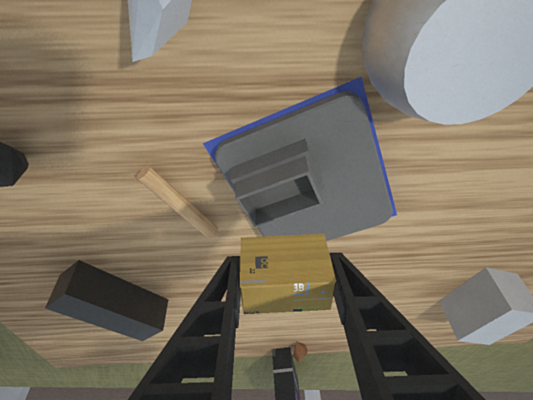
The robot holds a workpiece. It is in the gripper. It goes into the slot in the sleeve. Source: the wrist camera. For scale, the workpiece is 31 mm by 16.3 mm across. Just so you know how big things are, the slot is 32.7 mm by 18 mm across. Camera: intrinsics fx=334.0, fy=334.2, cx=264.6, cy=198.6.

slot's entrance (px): [279, 201]
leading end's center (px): [282, 249]
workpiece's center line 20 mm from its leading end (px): [287, 293]
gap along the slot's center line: 30.1 mm
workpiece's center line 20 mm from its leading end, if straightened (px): [285, 293]
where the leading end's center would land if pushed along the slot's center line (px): [278, 199]
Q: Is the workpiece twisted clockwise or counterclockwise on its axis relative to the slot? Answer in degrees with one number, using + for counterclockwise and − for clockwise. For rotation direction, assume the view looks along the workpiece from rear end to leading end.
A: -23
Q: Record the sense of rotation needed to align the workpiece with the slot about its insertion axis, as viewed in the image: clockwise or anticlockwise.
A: anticlockwise
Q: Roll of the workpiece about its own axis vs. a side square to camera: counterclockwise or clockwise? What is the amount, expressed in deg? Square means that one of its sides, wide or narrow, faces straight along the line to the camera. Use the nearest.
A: clockwise, 4°
